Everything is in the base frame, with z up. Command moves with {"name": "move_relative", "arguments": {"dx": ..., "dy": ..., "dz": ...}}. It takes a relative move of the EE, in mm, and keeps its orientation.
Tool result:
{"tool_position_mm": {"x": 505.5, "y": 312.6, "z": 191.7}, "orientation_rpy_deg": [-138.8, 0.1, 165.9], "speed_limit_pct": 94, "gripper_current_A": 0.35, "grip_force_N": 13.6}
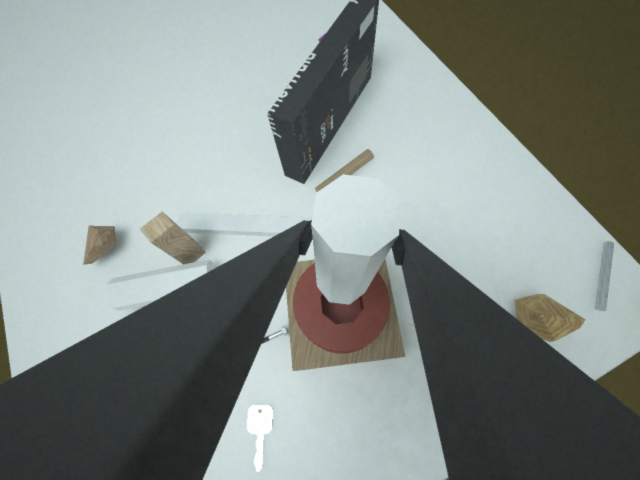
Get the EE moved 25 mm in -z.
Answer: {"name": "move_relative", "arguments": {"dx": 0.0, "dy": 0.0, "dz": -25.0}}
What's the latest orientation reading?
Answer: [-138.8, 0.1, 165.9]
